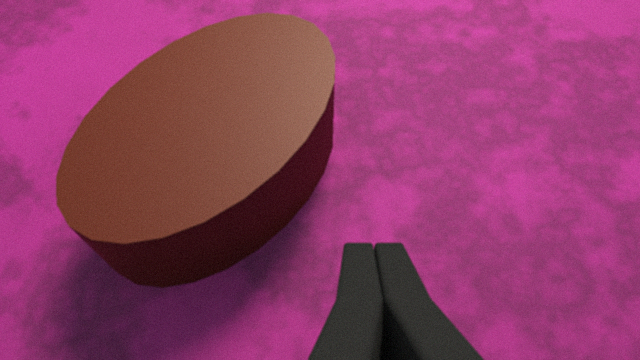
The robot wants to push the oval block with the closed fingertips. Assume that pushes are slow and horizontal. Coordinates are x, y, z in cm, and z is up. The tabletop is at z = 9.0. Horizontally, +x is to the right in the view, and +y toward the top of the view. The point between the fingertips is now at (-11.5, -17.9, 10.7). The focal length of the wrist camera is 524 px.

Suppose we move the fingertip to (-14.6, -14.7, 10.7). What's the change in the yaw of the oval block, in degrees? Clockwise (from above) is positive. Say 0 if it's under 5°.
0
